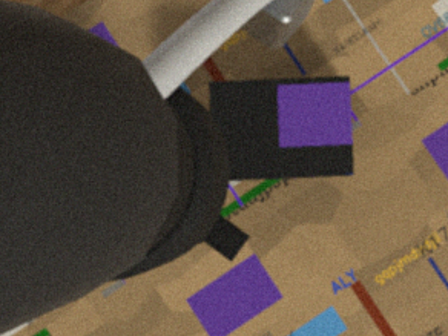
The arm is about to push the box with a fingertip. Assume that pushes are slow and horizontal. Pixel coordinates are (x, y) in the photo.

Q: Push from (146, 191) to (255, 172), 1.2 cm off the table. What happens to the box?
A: It slides, and turns counterclockwise by about 20° (seen from above).
